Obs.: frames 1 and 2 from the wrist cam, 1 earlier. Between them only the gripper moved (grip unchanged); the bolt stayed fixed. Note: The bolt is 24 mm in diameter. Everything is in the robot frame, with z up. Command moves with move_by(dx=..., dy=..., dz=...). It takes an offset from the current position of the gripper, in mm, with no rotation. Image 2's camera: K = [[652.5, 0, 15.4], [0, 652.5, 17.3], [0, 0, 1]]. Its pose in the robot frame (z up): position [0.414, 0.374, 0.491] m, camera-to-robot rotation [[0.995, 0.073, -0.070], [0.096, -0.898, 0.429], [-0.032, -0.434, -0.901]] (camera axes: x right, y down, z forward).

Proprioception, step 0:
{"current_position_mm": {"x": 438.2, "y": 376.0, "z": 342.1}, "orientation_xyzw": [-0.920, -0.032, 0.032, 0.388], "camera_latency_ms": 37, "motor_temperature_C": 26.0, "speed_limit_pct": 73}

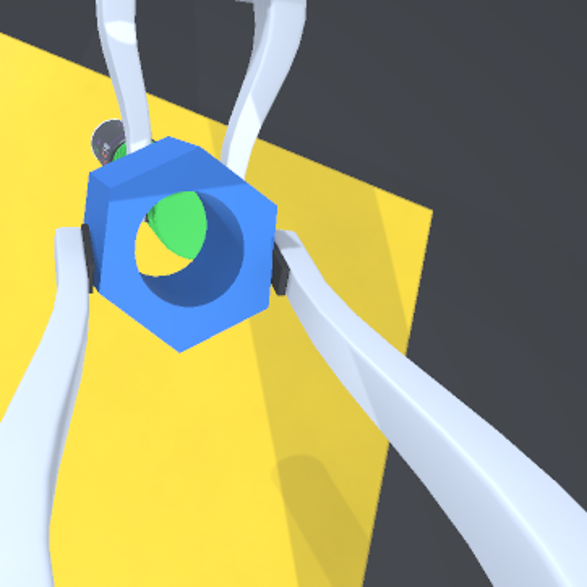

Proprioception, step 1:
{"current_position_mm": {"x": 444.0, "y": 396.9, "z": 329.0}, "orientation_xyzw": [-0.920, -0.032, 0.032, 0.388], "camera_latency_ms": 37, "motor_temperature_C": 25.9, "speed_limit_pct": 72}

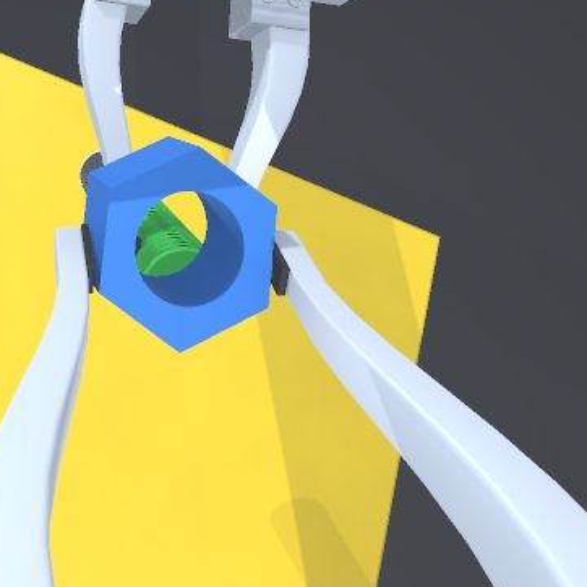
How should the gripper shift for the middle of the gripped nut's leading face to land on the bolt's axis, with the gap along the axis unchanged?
move_by(dx=8.6, dy=-15.8, dz=-6.8)

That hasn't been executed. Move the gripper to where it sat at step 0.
move_by(dx=-5.8, dy=-20.9, dz=13.1)
